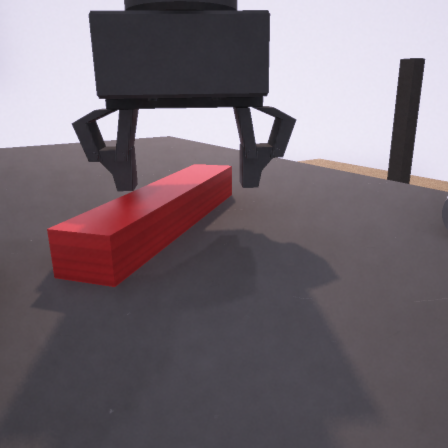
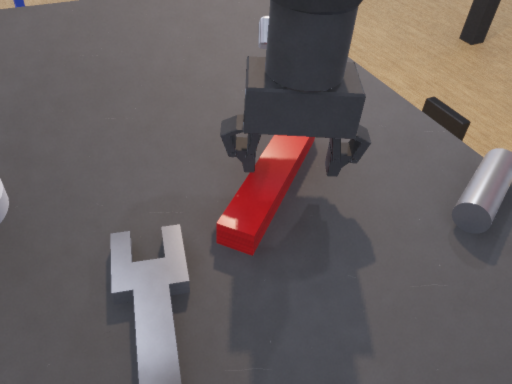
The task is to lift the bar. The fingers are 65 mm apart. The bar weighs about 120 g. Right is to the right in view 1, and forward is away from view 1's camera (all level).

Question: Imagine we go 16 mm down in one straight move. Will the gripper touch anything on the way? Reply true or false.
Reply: true
